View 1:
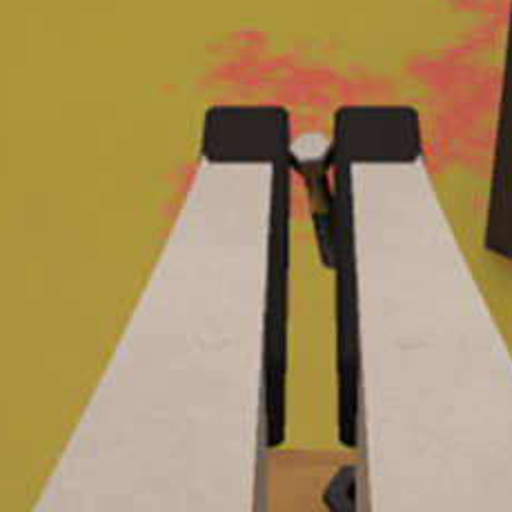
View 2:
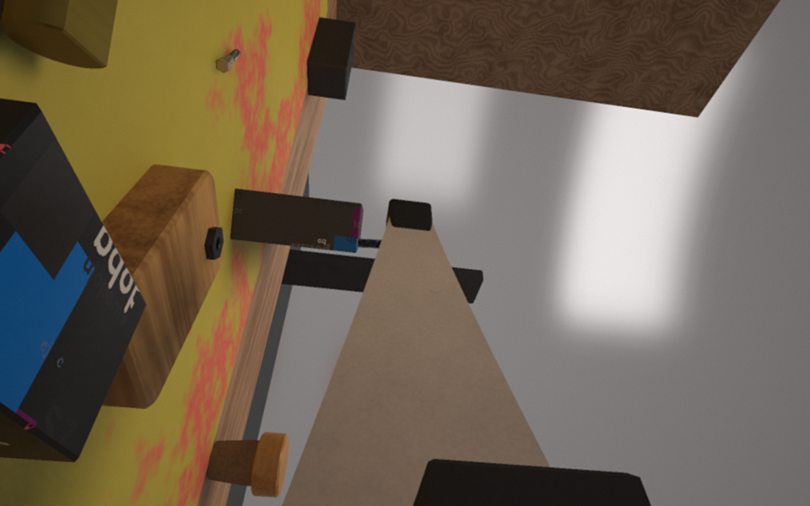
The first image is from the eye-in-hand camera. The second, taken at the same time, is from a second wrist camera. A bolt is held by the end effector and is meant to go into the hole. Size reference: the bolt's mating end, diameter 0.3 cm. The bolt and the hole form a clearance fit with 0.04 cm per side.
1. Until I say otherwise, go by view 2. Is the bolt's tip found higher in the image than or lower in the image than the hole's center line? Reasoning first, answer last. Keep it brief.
Leading end at [357, 242], hole at [218, 243]
Gap along the axis ≈ 41.6 mm
Pushed straight in, it lands at [219, 227]
Its miss has a component of 16.3 px up in the image
Scale that way ≈ 3.32 px/mm
Offset = 16.3 / 3.32 = 4.9 mm
Answer: higher
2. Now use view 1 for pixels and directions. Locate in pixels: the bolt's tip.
[333, 261]
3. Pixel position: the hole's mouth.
[360, 491]
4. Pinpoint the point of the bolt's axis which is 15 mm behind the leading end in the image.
[315, 174]
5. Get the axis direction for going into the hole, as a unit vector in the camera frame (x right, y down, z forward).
[0.00, 0.78, 0.62]
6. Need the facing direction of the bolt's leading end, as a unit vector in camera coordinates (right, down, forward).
[0.15, 0.70, 0.70]
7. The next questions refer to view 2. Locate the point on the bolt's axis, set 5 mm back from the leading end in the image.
[373, 243]
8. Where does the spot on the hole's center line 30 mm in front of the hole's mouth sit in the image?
[318, 254]
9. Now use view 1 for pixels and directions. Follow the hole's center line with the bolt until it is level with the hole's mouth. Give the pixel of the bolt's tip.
[330, 477]
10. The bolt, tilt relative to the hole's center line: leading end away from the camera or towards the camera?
away
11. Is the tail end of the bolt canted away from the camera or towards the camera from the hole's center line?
towards
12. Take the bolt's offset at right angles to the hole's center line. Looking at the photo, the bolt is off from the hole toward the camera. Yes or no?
No
